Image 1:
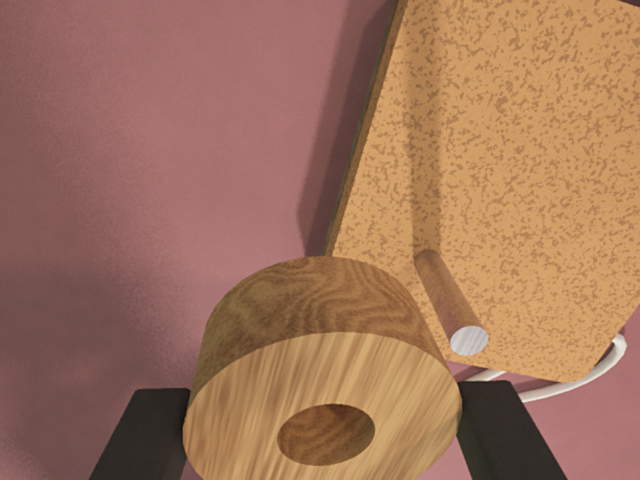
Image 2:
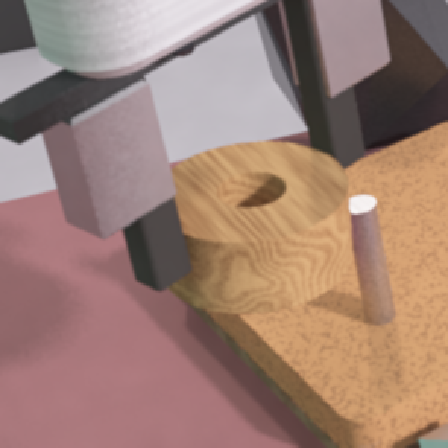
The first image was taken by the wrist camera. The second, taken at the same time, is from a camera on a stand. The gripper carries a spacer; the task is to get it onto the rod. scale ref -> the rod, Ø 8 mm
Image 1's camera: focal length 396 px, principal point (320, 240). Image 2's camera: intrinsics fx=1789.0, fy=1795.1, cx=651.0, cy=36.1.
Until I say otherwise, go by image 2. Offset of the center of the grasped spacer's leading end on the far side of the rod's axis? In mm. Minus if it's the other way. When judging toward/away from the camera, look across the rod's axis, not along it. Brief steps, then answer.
Image 2: leading end at (257, 259), rod at (359, 204)
Image 1: leading end at (315, 348), rod at (469, 341)
Let g be the gap along the axis, d the offset away from image 2's camera, and s the offset to the right in image 2
s ≈ -27.0 mm
In image 2 it looks -8.3 mm out along the axis: 0.85 g + 0.53 d + 0.02 s = -8.3
In image 1 it looks -28.2 mm across the axis (right is positive): 0.92 d + 0.4 s = -28.2
Solving: g = 2.7 mm, d = -18.9 mm
Final answer: -18.9
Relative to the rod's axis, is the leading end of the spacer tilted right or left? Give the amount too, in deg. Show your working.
Leading end at (257, 259)
10 mm back along its center line: (254, 224)
If it were straight, that would be at (249, 225)
The difference has a component of 4.8 px right
At about 4.3 px/mm, that's 4.8 / 4.3 = 1.1 mm
Its tail end leans asin(1.1 / 10) = 6° that way, so its leading end points left
Final answer: left, 6 deg
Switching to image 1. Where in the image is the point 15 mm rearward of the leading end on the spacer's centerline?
(323, 411)
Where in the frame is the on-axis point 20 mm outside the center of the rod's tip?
(510, 419)
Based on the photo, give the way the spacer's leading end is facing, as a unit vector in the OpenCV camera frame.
[-0.10, -0.49, 0.86]
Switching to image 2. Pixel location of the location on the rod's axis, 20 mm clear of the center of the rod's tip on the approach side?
(347, 137)
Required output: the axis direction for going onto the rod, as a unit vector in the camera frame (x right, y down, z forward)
[0.08, 0.88, 0.47]
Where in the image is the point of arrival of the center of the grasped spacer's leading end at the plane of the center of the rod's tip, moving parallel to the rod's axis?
(259, 268)
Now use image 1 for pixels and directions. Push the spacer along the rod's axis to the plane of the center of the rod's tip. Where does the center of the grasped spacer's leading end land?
(315, 339)
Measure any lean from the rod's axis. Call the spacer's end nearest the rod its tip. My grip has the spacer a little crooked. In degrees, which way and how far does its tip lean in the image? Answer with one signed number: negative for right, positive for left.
4°
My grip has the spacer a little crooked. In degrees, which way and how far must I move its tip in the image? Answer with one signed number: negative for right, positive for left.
-4°
